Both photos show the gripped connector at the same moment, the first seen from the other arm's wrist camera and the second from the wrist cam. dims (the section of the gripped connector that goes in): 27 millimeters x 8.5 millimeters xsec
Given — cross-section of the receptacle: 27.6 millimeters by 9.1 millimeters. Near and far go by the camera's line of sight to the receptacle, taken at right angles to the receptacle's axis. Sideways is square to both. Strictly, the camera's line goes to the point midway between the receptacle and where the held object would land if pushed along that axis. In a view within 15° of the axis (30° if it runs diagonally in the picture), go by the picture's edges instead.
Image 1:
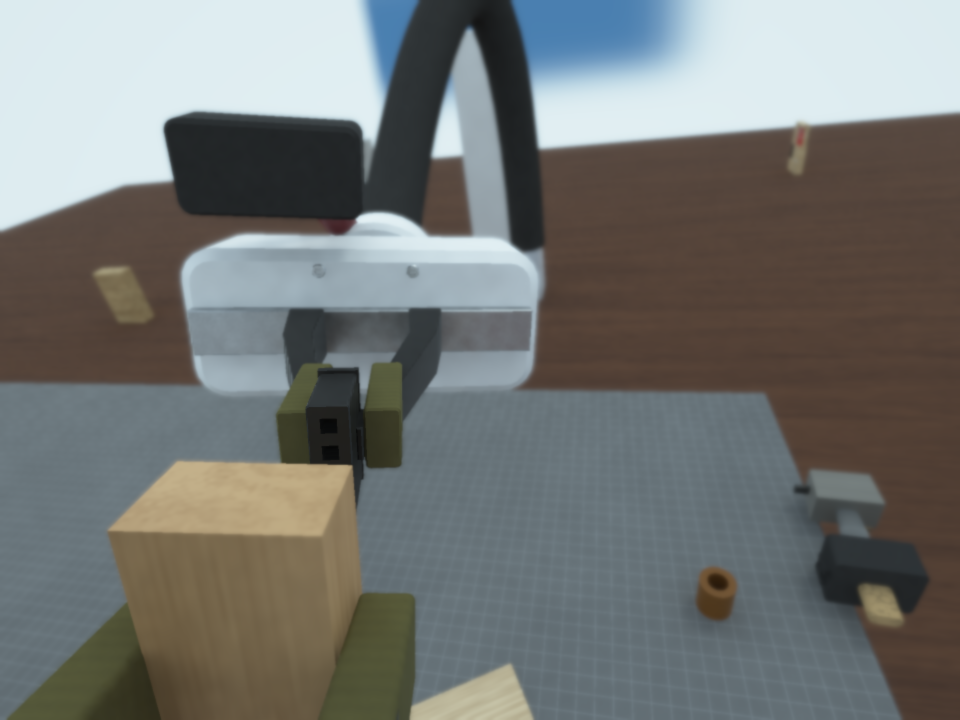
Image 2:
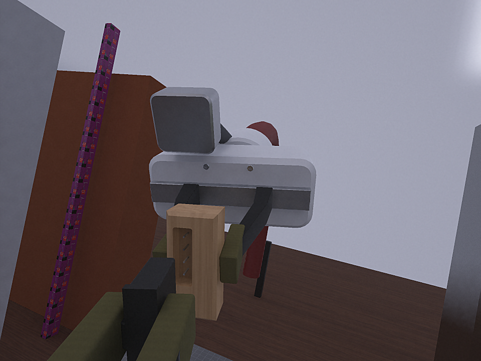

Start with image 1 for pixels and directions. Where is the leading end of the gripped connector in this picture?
(331, 466)
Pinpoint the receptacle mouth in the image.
(310, 574)
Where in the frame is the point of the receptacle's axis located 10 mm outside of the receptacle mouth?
(328, 531)
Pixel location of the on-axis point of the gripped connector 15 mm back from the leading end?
(340, 432)
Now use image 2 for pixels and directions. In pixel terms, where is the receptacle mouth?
(182, 257)
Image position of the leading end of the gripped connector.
(163, 294)
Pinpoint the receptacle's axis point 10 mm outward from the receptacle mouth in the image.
(173, 267)
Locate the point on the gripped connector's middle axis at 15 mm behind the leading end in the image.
(148, 325)
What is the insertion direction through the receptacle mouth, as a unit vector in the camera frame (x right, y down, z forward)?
[0.16, -0.14, 0.98]
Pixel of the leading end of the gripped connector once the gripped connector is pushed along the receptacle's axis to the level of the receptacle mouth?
(192, 257)
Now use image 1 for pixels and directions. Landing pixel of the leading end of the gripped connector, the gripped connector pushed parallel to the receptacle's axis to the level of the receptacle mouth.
(278, 571)
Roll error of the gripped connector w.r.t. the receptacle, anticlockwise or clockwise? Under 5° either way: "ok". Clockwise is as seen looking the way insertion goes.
ok
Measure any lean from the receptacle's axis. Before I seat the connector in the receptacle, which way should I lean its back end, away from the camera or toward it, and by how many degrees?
Toward the camera, by 5 degrees.
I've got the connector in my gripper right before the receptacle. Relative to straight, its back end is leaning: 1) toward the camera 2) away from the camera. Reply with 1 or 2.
2
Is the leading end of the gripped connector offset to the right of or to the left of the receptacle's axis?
left
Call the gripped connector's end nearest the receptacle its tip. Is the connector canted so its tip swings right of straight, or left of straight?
Right
